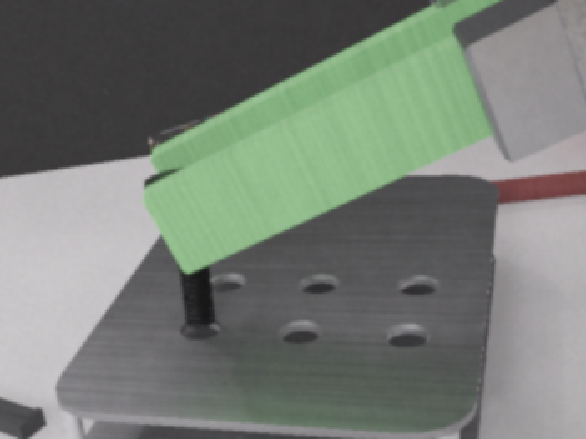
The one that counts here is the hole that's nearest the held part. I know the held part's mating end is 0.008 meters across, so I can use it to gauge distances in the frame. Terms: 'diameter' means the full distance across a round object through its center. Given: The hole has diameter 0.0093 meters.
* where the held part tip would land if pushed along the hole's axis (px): (201, 324)
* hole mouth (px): (201, 329)
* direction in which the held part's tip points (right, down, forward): [0.14, 0.88, 0.45]
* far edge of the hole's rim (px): (199, 320)

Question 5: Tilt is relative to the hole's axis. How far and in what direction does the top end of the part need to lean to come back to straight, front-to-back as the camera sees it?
6° toward the camera
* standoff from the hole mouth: 0.5 mm
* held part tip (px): (200, 322)

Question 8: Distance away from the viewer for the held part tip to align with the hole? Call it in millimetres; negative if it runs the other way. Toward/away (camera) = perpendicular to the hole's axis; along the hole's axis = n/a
-2.3

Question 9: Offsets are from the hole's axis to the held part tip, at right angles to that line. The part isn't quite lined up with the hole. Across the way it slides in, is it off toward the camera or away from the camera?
away
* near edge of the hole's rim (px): (202, 338)
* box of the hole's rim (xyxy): [183, 319, 219, 338]
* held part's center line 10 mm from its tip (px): (196, 286)
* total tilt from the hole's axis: 6 deg
